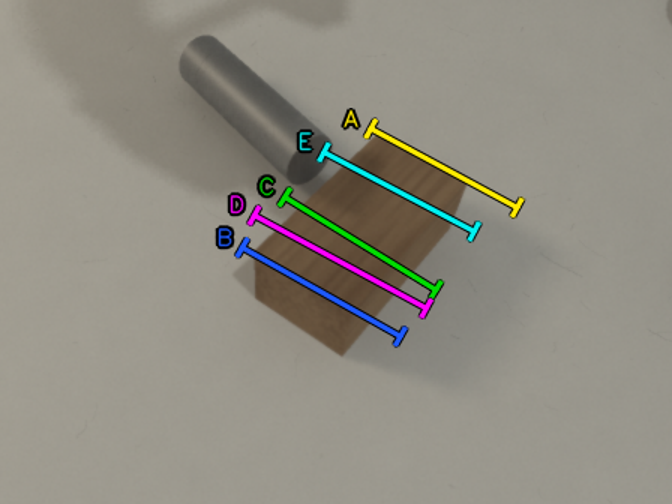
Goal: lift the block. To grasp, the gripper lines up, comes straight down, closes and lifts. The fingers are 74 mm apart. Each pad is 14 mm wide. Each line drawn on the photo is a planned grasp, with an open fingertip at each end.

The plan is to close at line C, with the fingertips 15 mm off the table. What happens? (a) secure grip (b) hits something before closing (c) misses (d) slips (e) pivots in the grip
a
